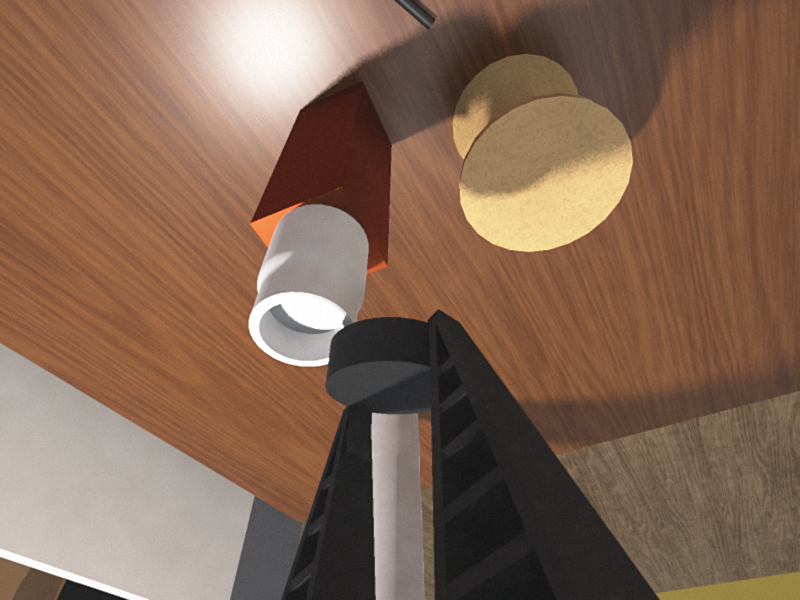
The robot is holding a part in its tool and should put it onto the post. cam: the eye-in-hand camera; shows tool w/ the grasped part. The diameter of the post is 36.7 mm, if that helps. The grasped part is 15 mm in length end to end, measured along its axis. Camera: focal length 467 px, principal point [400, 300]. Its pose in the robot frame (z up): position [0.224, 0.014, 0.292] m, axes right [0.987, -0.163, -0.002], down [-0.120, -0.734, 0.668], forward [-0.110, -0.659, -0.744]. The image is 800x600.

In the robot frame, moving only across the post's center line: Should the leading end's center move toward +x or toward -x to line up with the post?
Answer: -x
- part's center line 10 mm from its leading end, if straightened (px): [393, 372]
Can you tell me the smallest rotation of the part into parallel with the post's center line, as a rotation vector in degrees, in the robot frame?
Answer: [-14, 4, 0]
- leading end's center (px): [393, 349]
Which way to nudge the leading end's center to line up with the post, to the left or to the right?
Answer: left
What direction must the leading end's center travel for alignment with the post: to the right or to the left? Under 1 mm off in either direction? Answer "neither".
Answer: left
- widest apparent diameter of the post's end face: 103 px
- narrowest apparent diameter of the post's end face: 69 px
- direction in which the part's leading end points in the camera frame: [0.02, -0.83, 0.56]
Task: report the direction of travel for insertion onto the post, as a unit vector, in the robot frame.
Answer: [0.00, 0.00, -1.00]
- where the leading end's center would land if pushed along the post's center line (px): [393, 336]
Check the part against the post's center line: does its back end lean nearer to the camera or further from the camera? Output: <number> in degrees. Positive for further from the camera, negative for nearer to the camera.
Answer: 14
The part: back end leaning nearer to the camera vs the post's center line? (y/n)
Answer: no
